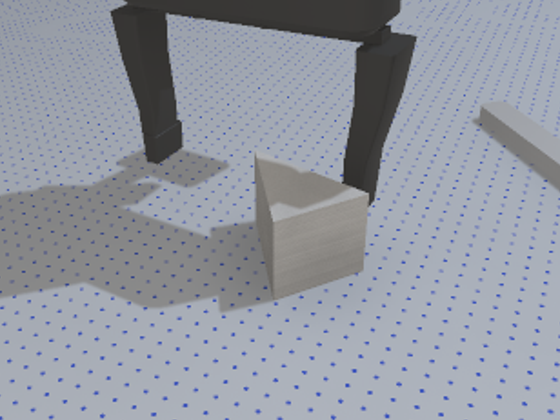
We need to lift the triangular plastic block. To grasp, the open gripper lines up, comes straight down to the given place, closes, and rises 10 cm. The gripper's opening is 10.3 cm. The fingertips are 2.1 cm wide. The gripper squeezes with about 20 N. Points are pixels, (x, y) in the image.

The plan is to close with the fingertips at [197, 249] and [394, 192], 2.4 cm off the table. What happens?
It's held firmly, and lifts cleanly.
